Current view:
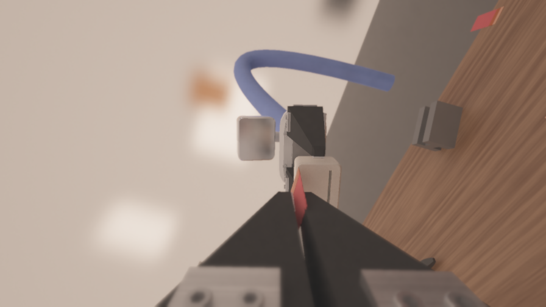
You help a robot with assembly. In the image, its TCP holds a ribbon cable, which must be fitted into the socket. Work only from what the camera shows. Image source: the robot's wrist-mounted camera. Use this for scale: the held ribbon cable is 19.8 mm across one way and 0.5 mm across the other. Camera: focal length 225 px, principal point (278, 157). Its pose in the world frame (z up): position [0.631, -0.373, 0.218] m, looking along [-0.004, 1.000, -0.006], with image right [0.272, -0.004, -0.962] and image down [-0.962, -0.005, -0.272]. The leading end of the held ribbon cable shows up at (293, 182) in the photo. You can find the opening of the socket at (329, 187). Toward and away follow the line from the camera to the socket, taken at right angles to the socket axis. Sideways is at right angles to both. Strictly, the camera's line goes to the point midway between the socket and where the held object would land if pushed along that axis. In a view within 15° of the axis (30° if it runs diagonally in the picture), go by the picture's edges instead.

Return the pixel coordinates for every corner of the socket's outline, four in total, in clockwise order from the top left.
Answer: (329, 170), (332, 170), (329, 204), (327, 204)

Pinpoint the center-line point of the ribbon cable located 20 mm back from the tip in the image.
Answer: (295, 199)

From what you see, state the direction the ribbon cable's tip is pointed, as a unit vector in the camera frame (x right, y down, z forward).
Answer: [0.01, -0.31, 0.95]

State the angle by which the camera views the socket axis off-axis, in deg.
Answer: 25°

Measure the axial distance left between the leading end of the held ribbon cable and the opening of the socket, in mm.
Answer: 1.0 mm

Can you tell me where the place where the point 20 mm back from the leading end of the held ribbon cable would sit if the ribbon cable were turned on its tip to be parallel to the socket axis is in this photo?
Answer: (296, 197)

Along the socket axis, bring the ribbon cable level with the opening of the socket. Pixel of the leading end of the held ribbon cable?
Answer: (293, 182)

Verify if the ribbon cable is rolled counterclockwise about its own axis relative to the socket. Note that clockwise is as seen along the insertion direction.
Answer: no

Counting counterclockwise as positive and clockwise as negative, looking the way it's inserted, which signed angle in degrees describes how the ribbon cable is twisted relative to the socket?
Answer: -14°

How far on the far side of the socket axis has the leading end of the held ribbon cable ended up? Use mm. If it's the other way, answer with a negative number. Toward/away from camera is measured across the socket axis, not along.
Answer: -10.8

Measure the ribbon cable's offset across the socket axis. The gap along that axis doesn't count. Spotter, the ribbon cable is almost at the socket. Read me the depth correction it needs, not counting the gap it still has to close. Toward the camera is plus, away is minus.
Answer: -10.8 mm

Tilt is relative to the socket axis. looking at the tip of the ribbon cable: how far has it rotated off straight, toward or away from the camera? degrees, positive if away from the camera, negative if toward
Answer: -4°

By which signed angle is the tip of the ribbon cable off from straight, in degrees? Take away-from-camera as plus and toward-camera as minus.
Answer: -4°

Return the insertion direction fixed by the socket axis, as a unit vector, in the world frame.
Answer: [0.23, 0.97, 0.05]

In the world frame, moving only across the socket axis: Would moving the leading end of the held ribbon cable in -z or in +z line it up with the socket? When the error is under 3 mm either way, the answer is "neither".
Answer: -z

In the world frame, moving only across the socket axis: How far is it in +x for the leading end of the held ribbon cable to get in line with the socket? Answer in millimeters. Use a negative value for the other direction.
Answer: 2.4

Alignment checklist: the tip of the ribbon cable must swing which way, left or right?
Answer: left

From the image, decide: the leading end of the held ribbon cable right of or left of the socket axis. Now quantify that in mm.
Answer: left, 18.2 mm

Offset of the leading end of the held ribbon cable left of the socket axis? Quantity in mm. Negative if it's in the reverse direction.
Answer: 18.2

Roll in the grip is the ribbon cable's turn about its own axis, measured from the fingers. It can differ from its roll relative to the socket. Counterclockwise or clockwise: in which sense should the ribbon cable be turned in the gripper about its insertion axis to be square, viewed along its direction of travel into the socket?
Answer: Counterclockwise

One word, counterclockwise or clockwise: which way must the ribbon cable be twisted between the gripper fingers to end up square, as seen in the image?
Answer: counterclockwise

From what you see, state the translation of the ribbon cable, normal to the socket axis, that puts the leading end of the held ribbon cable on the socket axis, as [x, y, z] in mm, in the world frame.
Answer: [2.4, 0.5, -21.0]

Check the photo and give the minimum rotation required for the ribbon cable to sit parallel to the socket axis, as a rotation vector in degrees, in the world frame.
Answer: [-1, 0, 4]

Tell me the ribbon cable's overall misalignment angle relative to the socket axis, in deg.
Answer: 4°
